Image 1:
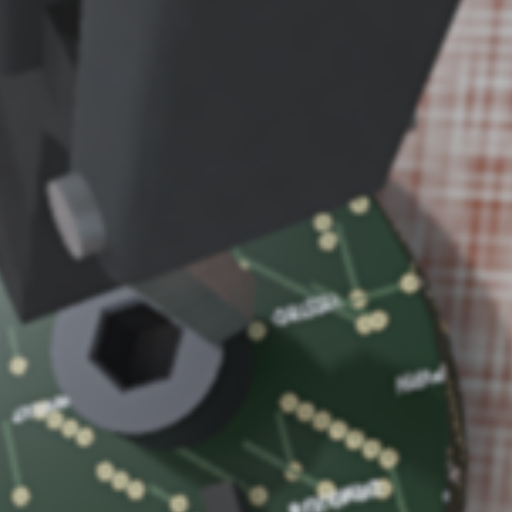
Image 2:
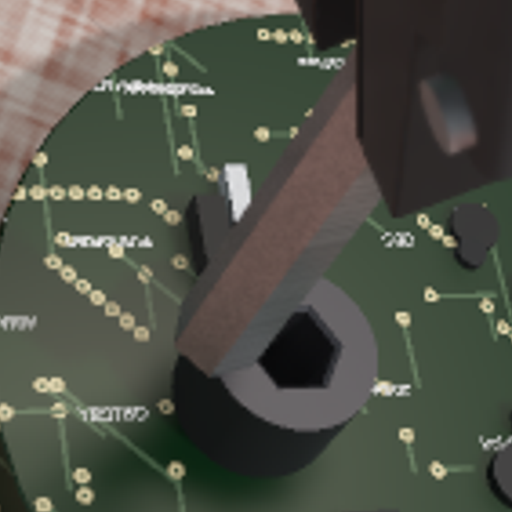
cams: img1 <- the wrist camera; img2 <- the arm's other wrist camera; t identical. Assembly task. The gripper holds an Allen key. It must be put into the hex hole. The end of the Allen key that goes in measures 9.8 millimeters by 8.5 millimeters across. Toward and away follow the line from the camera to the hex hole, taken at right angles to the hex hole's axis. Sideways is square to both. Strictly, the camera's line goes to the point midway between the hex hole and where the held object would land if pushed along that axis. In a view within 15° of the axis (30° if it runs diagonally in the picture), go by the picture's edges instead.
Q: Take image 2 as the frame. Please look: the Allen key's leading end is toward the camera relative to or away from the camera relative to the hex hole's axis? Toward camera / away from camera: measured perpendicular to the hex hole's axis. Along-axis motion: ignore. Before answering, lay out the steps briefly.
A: Image 2: tip at [214, 338], hex hole at [294, 346]
Image 1: tip at [217, 300], hex hole at [135, 342]
Let g be the gap along the axis, d the offset away from image 2's camera, and s the offset to the right in image 2
s ≈ -7.3 mm
In image 2 it looks -4.5 mm out along the axis: 0.56 g + 0.83 d + 0.03 s = -4.5
In image 1 it looks -8.3 mm across the axis (down is positive): 1.0 d + 0.08 s = -8.3
Solving: g = 3.8 mm, d = -7.7 mm
=> Toward
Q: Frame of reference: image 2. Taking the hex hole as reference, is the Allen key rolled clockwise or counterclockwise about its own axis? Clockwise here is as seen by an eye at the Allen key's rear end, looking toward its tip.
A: Counterclockwise
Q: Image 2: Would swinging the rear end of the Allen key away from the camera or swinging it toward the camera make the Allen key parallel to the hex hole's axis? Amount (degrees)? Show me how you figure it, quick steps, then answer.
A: If it were straight, the Allen key would be seen about 33° from end-on
It's seen about 33° from end-on
Its rear end leans 33 - 33 = 0°
=> 0°
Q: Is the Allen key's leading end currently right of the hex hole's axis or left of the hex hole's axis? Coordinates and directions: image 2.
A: Left
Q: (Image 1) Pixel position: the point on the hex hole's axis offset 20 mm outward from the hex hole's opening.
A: [73, 303]
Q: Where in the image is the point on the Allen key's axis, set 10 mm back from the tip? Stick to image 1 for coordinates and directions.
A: [189, 279]
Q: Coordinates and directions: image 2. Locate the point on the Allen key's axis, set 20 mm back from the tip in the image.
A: [281, 245]
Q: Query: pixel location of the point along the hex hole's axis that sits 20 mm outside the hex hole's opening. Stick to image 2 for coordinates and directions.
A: [364, 258]
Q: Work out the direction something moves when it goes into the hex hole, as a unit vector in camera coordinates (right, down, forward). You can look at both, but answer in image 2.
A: [-0.41, 0.54, 0.73]
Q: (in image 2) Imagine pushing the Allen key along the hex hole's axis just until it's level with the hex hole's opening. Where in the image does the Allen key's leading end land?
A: [202, 354]
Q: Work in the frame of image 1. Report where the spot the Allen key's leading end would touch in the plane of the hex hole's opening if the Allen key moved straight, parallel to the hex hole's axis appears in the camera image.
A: [226, 308]
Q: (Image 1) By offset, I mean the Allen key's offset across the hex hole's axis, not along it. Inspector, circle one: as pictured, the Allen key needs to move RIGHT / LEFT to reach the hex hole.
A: Left
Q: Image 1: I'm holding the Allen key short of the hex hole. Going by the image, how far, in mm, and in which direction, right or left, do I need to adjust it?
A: 10.2 mm, left
